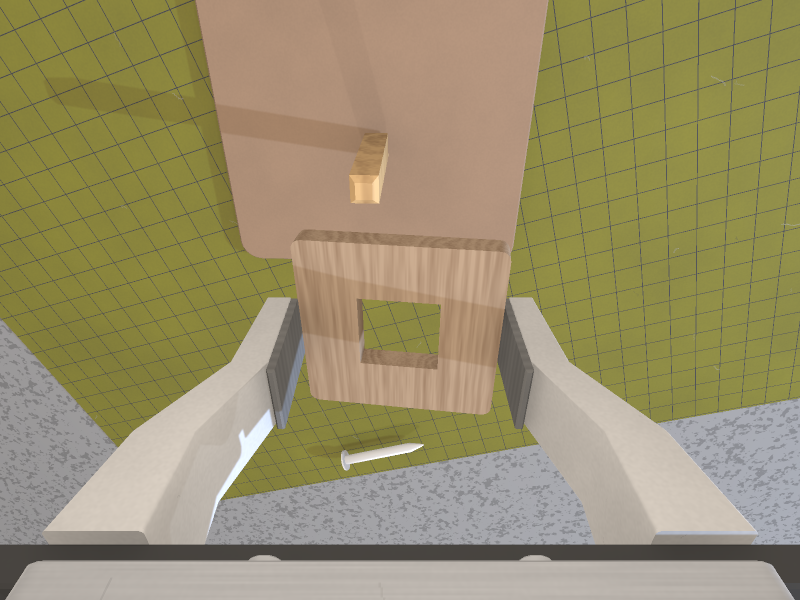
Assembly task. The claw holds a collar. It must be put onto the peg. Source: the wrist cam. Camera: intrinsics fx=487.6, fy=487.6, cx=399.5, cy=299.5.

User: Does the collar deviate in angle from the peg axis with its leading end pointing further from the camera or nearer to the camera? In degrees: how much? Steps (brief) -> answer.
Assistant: If it were straight, the collar would be seen about 35° from end-on
It's seen about 36° from end-on
Its back end leans 36 - 35 = 1° further from the camera, so its leading end points nearer to the camera
Answer: nearer, 1°
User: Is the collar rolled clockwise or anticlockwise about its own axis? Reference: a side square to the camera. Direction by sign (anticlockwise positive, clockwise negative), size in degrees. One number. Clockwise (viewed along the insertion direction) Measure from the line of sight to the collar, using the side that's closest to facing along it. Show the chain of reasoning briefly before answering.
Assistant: Across its leading end, its midline runs from x=308, y=314 to x=498, y=328
Square to the camera, that would run from x=307, y=301 to x=495, y=341
So it's rolled about 10° anticlockwise
Answer: +10
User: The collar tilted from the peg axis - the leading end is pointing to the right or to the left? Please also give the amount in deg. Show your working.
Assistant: Leading end at x=401, y=321
10 mm back along its center line: x=396, y=345
If it were straight, that would be at x=400, y=344
The difference has a component of 3.6 px to the left
At about 4.07 px/mm, that's 3.6 / 4.07 = 0.9 mm
Its back end leans asin(0.9 / 10) = 5° that way, so its leading end points to the right
Answer: right, 5°
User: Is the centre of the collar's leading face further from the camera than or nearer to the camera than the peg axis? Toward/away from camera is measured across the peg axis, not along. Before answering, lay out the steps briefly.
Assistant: Leading end at x=401, y=321, peg at x=363, y=191
Gap along the axis ≈ 36.8 mm
Pushed straight on, it lands at x=405, y=255
Its miss has a component of 57.1 px further from the camera
Scale that way ≈ 2.93 px/mm
Offset = 57.1 / 2.93 = 19.5 mm
Answer: further
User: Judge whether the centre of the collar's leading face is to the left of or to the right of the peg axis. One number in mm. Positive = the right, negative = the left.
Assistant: +15.8
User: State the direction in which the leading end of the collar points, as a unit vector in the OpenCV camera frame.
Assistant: [0.13, -0.55, 0.83]
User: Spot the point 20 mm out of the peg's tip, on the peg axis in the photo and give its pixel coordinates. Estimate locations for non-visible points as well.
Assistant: x=356, y=218
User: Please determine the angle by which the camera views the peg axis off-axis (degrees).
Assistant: 21°
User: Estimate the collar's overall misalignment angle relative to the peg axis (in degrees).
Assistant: 5°
